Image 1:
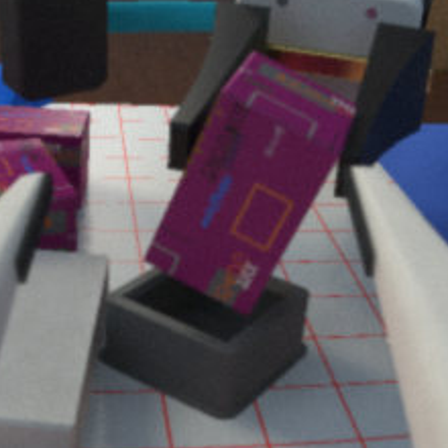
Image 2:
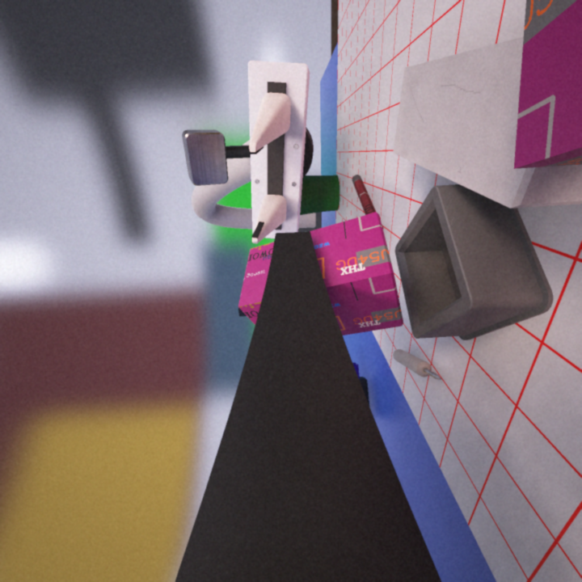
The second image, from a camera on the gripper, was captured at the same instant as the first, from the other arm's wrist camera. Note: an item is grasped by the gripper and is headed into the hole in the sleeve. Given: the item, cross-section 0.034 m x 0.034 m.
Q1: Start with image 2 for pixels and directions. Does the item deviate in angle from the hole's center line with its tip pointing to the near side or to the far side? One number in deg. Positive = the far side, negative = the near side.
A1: -18
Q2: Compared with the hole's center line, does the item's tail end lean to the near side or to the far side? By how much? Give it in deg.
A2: 18 degrees to the far side
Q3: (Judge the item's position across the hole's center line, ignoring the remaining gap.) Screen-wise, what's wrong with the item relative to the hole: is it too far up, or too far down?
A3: It's too far up on the screen.
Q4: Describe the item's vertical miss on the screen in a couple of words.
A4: Too far up
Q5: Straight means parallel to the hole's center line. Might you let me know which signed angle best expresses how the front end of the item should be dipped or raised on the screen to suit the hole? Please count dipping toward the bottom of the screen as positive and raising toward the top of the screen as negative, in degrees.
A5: +10°
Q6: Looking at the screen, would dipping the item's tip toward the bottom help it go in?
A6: Yes
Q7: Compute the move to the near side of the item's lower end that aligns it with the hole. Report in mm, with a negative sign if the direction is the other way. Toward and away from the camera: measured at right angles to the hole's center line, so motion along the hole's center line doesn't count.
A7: +1
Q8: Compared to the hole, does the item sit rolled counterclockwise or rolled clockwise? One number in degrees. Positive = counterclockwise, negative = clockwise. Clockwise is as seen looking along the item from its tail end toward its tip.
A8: +19
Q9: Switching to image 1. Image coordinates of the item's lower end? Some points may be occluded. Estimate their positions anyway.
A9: (210,260)
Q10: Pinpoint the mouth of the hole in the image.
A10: (210,293)
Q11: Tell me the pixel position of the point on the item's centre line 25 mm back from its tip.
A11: (243,197)
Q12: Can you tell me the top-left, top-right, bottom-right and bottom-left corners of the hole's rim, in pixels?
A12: (129,295), (196,256), (287,291), (226,338)
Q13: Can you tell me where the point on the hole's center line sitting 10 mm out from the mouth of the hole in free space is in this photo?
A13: (212,265)
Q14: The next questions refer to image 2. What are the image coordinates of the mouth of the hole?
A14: (423,270)
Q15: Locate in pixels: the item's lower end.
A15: (391,269)
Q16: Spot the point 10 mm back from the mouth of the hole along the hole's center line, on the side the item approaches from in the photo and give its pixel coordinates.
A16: (398,271)
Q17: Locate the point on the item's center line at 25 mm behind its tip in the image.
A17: (332,282)
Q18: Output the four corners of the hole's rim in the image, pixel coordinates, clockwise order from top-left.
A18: (431,206), (457,296), (415,323), (400,253)
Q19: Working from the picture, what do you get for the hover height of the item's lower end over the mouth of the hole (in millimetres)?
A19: 13
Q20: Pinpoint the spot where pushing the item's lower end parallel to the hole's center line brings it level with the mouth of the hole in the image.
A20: (422,267)
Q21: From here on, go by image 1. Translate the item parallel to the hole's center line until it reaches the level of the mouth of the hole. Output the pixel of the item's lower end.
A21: (207,295)
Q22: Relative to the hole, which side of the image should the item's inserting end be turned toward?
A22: Right
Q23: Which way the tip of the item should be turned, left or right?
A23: It should be turned to the right.
